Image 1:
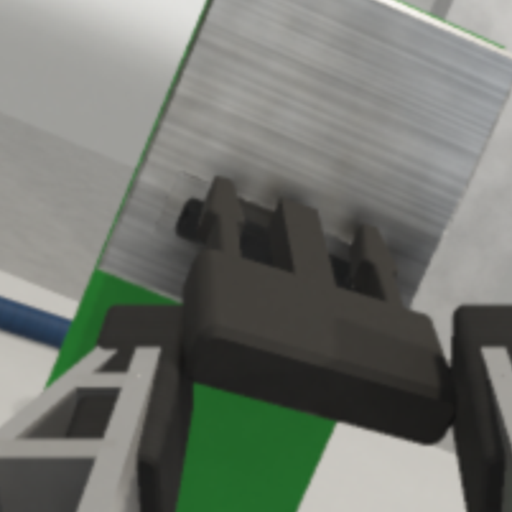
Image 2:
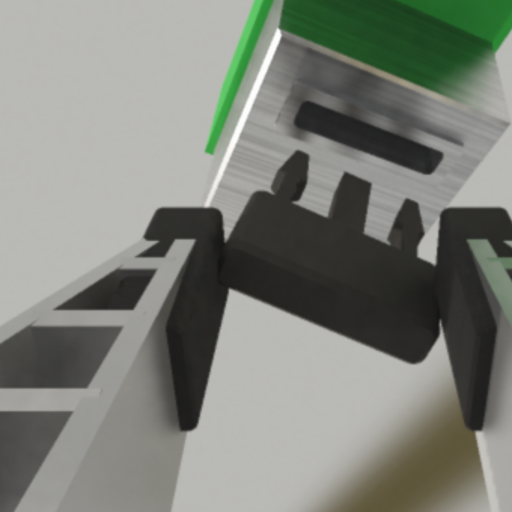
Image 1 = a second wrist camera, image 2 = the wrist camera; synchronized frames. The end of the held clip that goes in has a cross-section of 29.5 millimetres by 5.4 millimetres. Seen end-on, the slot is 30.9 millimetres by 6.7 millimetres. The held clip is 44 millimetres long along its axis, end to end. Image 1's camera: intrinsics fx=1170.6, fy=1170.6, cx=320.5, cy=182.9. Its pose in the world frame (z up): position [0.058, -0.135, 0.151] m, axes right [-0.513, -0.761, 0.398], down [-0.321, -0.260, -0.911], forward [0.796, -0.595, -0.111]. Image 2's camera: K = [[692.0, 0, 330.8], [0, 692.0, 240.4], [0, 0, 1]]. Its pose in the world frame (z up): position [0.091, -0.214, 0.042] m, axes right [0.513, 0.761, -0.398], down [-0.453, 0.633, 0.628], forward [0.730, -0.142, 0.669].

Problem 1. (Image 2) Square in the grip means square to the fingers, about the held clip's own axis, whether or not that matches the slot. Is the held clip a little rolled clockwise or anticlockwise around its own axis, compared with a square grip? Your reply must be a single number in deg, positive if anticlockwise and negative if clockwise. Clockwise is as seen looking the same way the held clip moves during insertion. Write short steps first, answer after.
Across its leading end, its midline runs from (291, 160) to (413, 214)
Square in the fingers, that would run from (286, 184) to (420, 190)
So it's rolled about 23° clockwise
So: -23

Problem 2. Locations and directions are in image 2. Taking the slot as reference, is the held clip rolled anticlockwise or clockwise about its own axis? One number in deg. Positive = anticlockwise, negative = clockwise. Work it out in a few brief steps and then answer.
Across its leading end, its midline runs from (291, 160) to (413, 214)
Matched to the slot, that would run from (292, 158) to (412, 215)
So it's rolled about 2° anticlockwise
So: 2

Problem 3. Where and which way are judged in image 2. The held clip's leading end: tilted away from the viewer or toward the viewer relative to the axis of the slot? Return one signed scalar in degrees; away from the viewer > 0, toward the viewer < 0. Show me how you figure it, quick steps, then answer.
If it were straight, the held clip would be seen about 41° from end-on
It's seen about 23° from end-on
Its rear end leans 41 - 23 = 18° toward the viewer, so its leading end points away from the viewer
So: 18

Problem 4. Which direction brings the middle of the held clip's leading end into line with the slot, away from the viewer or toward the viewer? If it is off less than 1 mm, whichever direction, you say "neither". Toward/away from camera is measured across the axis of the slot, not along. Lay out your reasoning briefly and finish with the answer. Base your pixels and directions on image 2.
Leading end at (353, 187), slot at (370, 139)
Gap along the axis ≈ 6.7 mm
Pushed straight in, it lands at (353, 165)
Its miss has a component of 26.5 px away from the viewer
Scale that way ≈ 3.91 px/mm
Offset = 26.5 / 3.91 = 6.8 mm
So: Toward
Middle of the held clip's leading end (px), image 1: (292, 216)
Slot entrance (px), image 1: (271, 252)
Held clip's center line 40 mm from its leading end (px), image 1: (323, 373)
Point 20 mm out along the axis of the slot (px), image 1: (271, 281)
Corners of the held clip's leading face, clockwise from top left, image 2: (296, 148), (419, 203), (407, 225), (286, 171)
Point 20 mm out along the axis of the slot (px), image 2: (369, 208)
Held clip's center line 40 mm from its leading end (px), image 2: (329, 293)
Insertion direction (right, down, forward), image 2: [0.04, -0.72, 0.70]
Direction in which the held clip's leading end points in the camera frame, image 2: [0.11, -0.46, 0.88]
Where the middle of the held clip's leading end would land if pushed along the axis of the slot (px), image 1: (291, 209)
